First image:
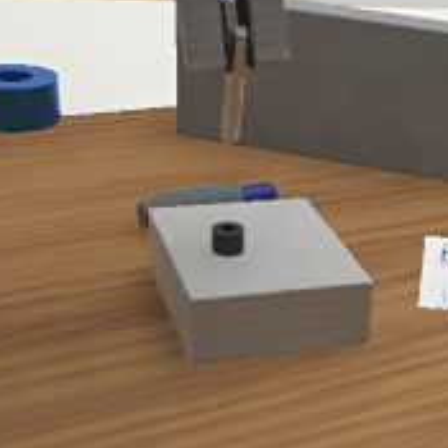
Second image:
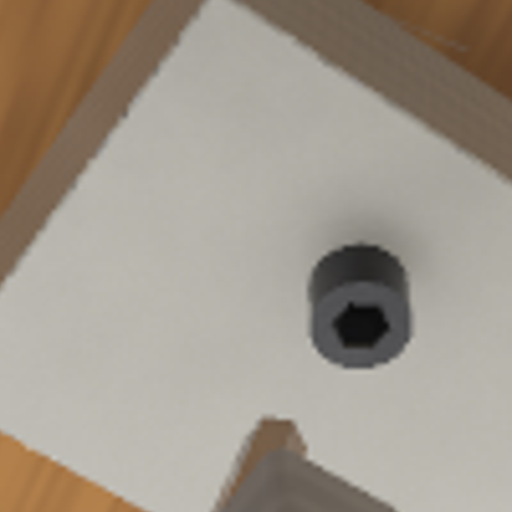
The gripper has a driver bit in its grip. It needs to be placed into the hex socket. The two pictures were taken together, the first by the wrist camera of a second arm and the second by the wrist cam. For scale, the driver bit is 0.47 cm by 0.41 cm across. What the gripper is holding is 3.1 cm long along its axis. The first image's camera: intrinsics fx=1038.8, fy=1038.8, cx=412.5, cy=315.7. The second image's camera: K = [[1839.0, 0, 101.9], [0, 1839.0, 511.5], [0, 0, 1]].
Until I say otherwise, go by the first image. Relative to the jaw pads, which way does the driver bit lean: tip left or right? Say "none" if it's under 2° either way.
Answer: left
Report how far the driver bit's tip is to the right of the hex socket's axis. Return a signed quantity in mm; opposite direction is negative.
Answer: 0.1
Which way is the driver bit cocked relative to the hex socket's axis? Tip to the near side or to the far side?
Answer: far side
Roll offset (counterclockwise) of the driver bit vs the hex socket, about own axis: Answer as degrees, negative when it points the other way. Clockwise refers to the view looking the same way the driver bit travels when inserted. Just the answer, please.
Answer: 1
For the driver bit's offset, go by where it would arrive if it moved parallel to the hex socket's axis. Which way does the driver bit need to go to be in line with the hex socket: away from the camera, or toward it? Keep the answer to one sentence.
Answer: It needs to go away from the camera.
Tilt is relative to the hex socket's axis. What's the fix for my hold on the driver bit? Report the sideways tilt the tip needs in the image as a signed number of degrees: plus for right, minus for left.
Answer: 4°
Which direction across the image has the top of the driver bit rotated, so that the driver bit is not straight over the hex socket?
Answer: Right
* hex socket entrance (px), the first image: (228, 228)
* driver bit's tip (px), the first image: (229, 138)
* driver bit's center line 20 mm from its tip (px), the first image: (236, 68)
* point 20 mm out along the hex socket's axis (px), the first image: (229, 160)
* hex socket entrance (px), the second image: (361, 326)
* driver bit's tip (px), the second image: (277, 441)
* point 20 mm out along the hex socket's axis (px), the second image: (371, 458)
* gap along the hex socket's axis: 30.2 mm
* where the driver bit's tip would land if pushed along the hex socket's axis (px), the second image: (274, 238)
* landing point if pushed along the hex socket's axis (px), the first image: (228, 246)
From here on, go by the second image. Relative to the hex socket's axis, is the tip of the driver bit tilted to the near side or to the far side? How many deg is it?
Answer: Hard to tell from this view: somewhere between 11° to the near side and 27° to the far side. A closer look or another angle would help.
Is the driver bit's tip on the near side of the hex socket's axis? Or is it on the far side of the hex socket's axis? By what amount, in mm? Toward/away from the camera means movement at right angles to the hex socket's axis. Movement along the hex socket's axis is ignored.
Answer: 9.5 mm to the near side
